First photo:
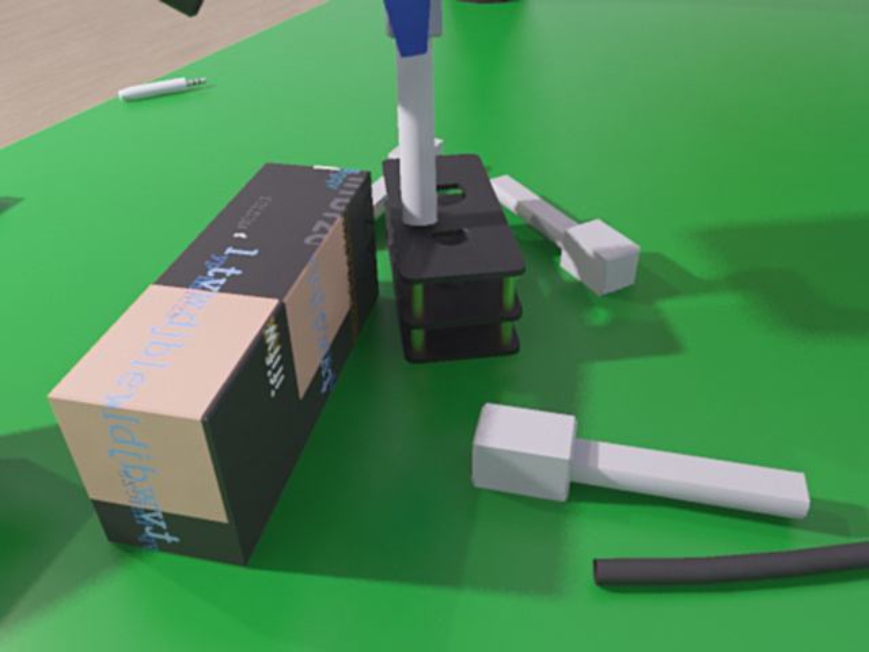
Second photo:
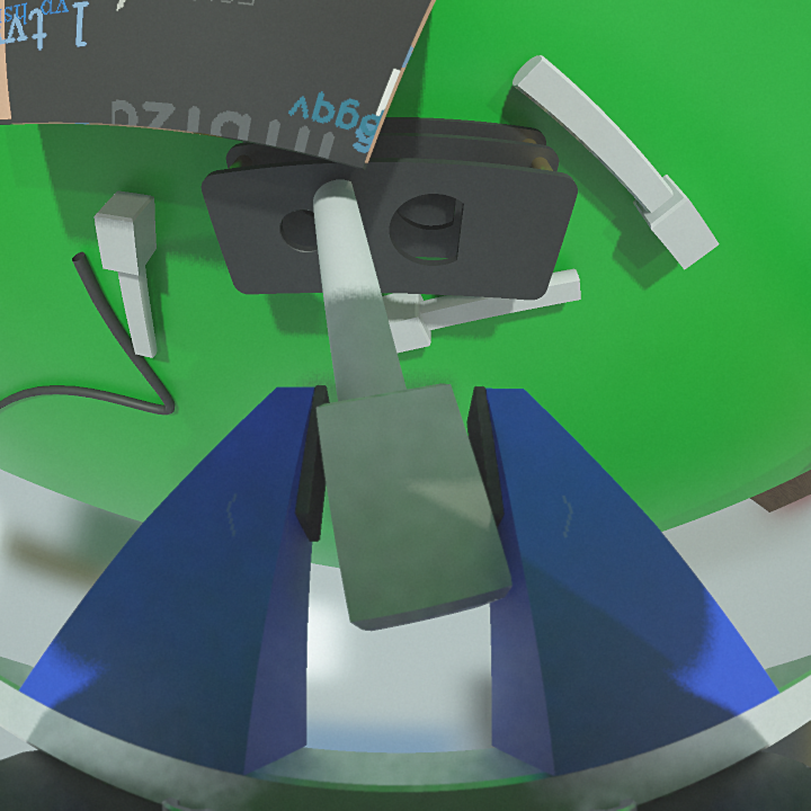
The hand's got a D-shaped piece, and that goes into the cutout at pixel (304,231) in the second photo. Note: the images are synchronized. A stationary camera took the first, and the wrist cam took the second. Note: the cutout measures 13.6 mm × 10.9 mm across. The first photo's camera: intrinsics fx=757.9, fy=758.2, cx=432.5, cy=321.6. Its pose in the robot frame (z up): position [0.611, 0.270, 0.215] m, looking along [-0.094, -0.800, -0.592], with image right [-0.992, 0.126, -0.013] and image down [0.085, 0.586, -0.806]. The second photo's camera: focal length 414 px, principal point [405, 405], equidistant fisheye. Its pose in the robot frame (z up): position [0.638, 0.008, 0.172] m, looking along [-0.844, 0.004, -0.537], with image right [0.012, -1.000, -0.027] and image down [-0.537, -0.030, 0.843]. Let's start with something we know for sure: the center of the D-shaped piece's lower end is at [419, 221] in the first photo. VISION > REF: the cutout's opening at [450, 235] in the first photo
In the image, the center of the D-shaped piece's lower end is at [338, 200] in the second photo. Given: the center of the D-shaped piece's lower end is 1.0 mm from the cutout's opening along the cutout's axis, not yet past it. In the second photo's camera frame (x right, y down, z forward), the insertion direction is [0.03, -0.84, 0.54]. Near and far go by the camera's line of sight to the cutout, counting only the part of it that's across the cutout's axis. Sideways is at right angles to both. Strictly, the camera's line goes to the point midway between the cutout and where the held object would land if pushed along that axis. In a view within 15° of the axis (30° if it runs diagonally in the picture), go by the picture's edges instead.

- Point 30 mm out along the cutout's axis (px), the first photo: [450, 156]
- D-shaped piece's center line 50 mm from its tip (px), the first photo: [414, 77]
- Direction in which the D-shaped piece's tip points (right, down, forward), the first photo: [0.03, 0.92, 0.38]
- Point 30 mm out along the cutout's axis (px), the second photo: [277, 309]
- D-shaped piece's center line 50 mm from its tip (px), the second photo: [369, 354]
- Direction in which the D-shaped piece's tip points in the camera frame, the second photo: [-0.21, -0.83, 0.51]
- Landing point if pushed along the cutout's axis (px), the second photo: [338, 199]
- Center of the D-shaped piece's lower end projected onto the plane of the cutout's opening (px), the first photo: [420, 223]
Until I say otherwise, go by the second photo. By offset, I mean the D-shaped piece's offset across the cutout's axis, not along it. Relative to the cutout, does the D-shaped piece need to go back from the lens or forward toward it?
Back from the lens, 12.9 mm.
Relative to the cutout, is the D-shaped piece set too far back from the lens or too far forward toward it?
Too far forward toward the lens, 12.9 mm.
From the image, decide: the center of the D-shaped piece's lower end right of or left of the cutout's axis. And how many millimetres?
Right, 5.6 mm
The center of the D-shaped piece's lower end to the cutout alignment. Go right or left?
Left
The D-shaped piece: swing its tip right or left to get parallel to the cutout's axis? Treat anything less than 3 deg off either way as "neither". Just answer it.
Right
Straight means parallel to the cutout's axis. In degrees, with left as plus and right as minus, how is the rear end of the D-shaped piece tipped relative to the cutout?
-13°
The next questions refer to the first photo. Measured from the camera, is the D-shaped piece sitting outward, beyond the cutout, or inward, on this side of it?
Outward
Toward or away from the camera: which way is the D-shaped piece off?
Away from the camera
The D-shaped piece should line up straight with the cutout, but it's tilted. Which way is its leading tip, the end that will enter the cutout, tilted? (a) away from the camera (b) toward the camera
b
